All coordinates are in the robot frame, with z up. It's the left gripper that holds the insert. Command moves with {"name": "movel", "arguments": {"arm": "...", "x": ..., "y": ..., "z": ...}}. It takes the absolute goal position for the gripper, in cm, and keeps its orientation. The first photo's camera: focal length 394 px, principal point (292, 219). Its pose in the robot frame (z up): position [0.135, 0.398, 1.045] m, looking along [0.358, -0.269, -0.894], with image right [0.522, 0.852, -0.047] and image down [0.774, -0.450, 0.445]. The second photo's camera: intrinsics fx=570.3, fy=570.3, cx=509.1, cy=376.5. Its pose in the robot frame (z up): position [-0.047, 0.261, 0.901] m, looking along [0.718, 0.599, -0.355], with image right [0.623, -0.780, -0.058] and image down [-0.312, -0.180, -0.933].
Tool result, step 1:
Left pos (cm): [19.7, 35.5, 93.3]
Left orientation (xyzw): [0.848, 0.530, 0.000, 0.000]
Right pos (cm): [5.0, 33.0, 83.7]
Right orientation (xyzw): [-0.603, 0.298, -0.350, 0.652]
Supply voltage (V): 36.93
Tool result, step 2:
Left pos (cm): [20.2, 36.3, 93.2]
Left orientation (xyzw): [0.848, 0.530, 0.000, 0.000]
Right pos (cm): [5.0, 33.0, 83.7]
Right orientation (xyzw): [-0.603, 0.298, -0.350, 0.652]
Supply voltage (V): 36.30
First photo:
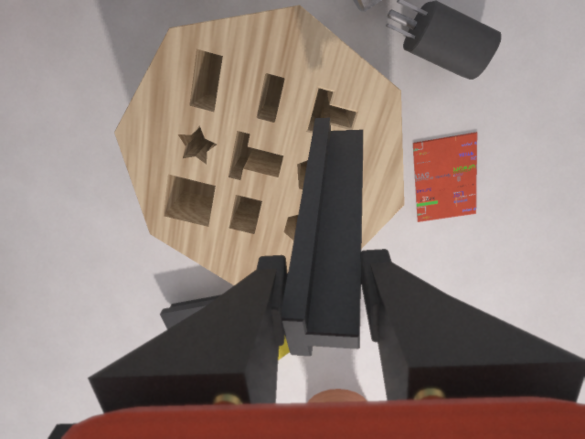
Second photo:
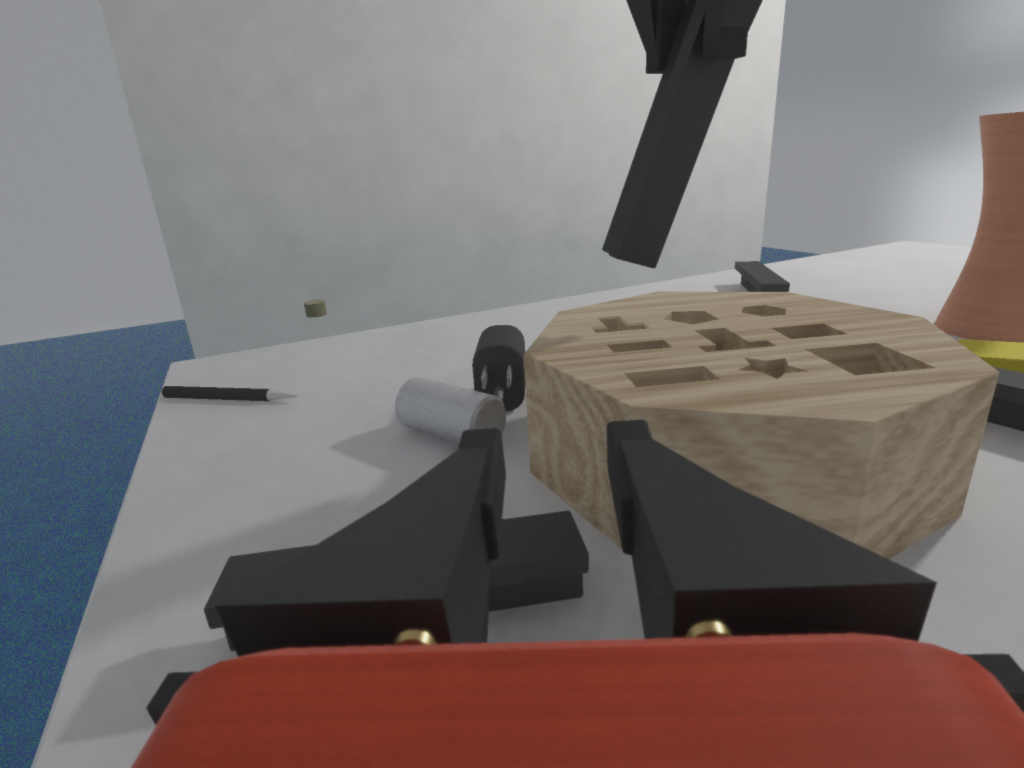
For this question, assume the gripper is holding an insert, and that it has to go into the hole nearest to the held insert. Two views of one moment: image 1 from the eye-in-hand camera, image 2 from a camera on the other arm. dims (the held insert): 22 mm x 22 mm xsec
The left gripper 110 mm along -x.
{"name": "movel", "arguments": {"arm": "left", "x": 9.2, "y": 36.3, "z": 93.2}}
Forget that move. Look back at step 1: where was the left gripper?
[19.7, 35.5, 93.3]
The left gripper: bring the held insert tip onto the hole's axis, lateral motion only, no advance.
{"name": "movel", "arguments": {"arm": "left", "x": 19.7, "y": 36.4, "z": 93.2}}
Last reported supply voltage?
36.30 V
